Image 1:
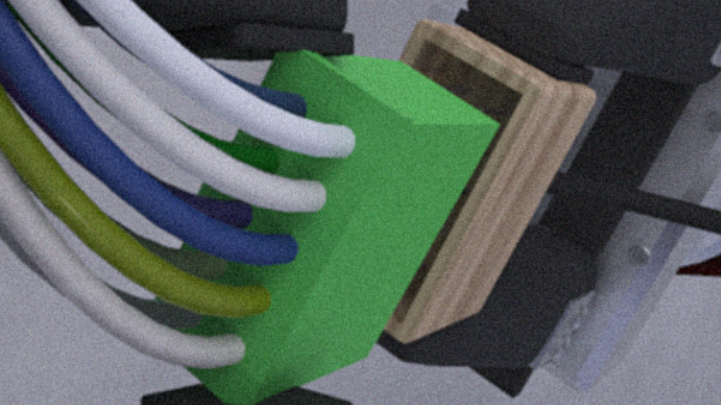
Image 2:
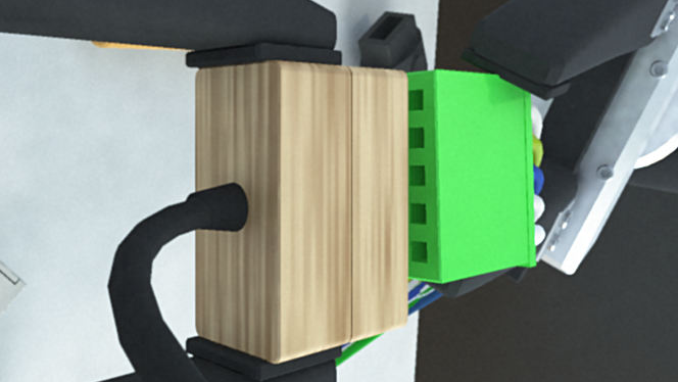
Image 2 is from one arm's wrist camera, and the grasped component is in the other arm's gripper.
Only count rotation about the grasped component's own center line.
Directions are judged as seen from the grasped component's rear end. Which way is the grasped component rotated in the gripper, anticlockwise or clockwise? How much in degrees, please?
clockwise, 31°
